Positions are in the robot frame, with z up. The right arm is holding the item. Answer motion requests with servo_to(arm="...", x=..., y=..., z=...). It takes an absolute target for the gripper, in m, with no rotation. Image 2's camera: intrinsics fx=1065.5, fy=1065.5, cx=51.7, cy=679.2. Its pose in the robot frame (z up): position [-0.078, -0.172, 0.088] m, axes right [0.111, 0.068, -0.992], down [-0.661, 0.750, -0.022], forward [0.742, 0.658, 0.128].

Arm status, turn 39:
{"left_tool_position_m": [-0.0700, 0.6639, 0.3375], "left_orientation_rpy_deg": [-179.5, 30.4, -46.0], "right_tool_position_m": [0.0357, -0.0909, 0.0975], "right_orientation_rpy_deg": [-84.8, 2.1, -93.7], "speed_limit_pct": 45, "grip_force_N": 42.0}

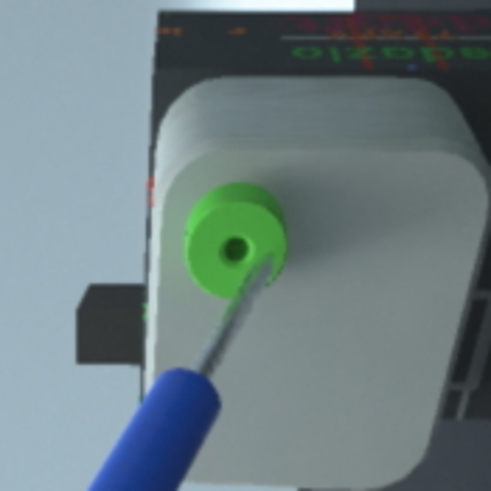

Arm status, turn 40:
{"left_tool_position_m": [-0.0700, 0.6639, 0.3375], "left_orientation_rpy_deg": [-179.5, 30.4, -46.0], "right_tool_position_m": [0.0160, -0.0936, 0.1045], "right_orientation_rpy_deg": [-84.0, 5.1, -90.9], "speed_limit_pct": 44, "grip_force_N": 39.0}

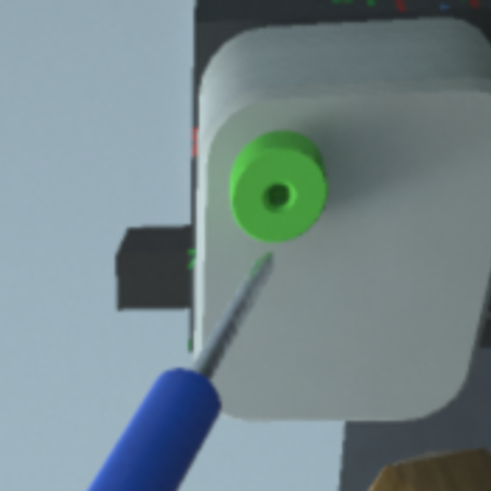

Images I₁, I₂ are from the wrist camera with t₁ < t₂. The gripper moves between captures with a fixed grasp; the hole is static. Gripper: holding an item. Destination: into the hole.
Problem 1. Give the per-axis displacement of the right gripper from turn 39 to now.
[-0.0197, -0.0027, 0.0070]
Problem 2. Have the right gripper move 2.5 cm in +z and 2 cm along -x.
servo_to(arm="right", x=-0.0040, y=-0.0936, z=0.1295)
